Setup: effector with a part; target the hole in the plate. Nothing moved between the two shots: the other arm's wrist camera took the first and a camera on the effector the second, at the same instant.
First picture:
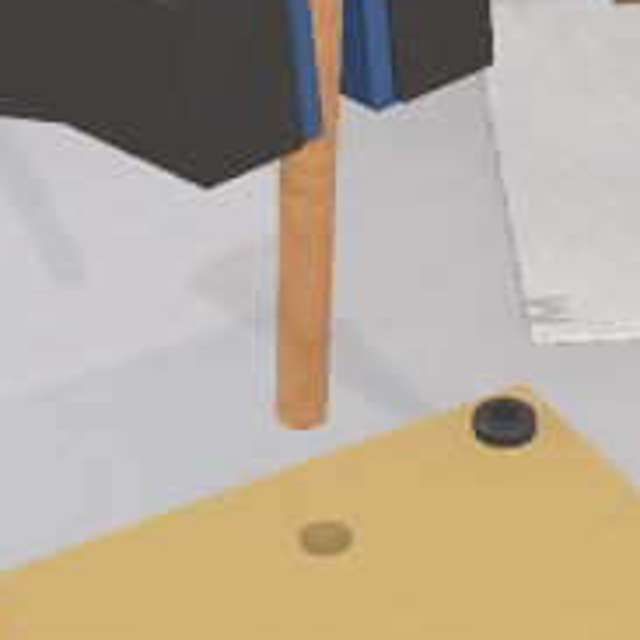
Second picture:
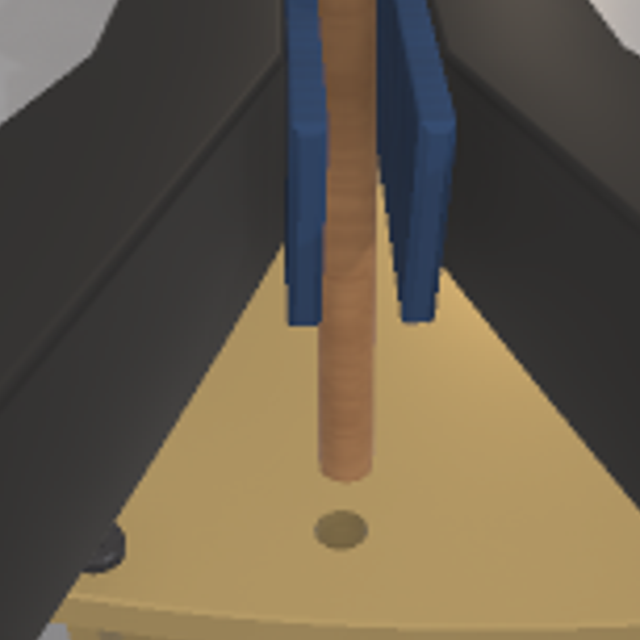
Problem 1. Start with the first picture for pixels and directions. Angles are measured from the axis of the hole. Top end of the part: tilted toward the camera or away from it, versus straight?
Toward
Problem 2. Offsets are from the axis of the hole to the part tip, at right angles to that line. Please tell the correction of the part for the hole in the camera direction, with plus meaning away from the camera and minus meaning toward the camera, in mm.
-2.0 mm
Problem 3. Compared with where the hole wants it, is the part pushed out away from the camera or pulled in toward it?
Pushed out
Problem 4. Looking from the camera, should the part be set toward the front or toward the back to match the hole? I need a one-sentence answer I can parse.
It should be set toward the front.
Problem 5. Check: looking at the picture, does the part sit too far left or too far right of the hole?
Too far left
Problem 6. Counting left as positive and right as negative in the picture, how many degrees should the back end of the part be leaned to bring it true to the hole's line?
3°
